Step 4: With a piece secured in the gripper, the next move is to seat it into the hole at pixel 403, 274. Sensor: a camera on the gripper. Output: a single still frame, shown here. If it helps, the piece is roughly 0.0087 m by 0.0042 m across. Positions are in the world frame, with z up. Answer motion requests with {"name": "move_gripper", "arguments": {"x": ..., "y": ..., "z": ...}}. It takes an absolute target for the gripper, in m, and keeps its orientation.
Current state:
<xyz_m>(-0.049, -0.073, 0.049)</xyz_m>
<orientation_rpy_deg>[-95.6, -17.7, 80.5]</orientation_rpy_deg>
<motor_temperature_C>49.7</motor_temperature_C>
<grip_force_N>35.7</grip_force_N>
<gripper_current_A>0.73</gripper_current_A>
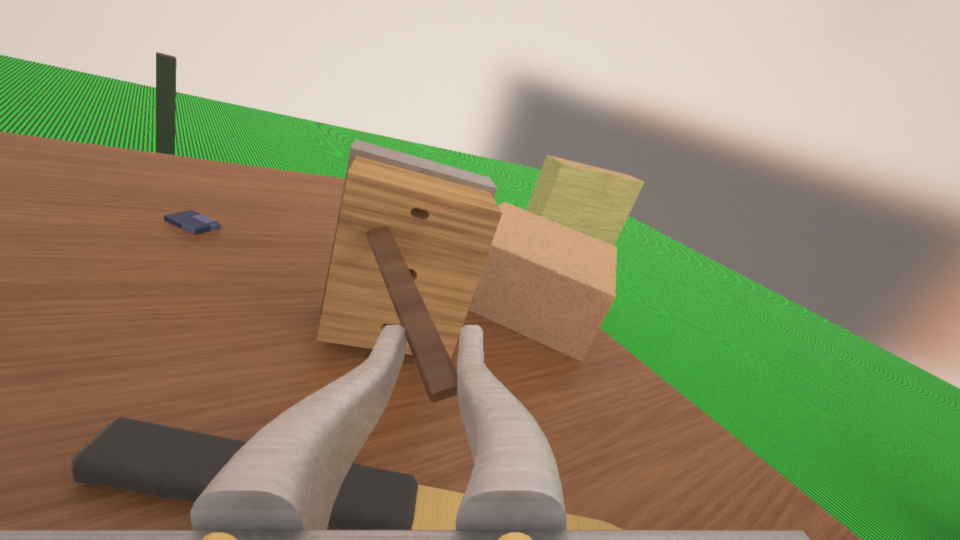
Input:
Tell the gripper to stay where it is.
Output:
{"name": "move_gripper", "arguments": {"x": -0.049, "y": -0.073, "z": 0.049}}
